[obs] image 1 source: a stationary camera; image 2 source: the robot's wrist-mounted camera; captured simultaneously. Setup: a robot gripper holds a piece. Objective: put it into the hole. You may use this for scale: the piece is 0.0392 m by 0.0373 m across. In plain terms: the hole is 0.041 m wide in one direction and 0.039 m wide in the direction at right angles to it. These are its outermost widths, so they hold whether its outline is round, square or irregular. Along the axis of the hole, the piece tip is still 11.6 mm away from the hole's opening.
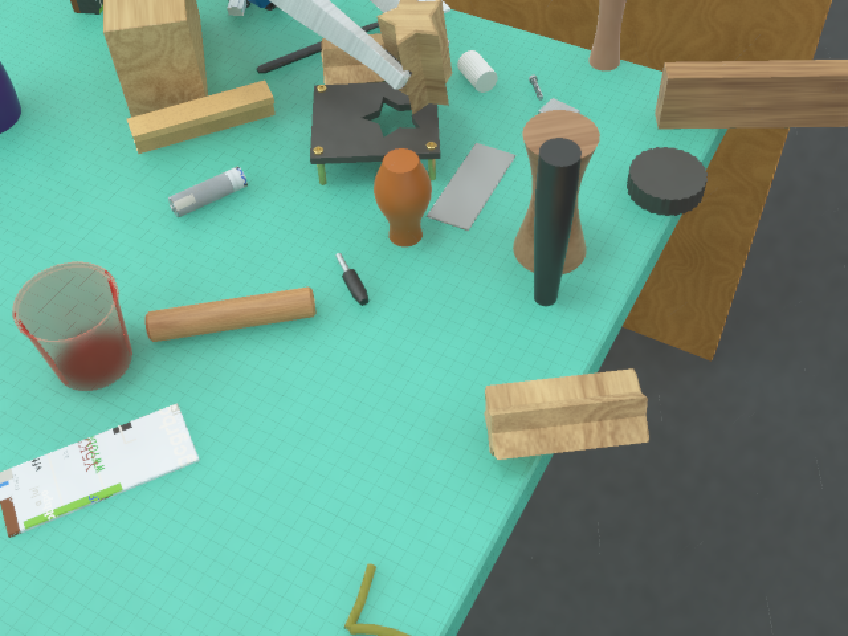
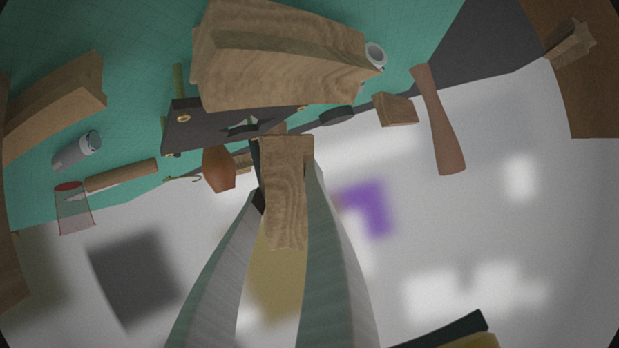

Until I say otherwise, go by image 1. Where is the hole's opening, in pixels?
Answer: (393, 116)
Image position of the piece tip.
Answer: (425, 89)
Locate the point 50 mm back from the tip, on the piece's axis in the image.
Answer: (417, 45)
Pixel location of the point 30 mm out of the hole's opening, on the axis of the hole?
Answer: (391, 79)
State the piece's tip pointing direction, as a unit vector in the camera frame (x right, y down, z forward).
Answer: [0.10, 0.33, 0.94]
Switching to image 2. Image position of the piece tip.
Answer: (285, 133)
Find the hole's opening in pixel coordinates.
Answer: (245, 127)
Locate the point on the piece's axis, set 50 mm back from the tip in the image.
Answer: (287, 204)
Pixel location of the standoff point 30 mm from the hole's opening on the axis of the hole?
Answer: (258, 170)
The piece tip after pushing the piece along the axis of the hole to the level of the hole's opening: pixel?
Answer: (280, 118)
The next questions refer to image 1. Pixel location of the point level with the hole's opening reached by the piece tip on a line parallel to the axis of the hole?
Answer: (426, 103)
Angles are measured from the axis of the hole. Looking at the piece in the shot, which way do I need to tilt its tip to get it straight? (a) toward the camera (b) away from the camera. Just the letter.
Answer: a
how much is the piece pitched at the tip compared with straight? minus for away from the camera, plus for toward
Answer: -19°
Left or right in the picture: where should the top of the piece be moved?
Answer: Right
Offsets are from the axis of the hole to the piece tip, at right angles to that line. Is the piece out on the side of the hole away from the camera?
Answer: Yes
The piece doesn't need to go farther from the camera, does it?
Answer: No, it doesn't.
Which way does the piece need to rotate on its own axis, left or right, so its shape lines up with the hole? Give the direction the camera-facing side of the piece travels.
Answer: right
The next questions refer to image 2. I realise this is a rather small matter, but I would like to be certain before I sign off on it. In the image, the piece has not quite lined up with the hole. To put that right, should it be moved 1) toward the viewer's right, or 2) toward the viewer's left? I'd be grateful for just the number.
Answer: 2
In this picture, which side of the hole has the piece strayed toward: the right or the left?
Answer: It has strayed toward the right.
